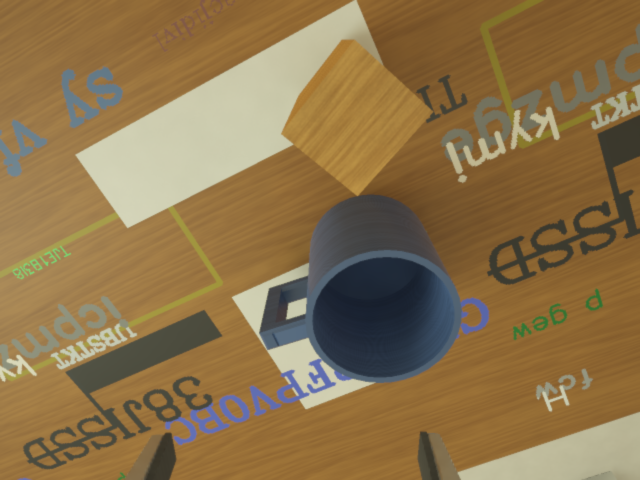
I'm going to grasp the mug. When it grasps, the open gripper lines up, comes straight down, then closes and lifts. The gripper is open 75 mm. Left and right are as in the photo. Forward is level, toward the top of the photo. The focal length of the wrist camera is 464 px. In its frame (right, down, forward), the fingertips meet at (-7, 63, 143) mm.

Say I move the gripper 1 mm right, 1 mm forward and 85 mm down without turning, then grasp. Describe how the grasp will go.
The fingers miss it, and close on air.
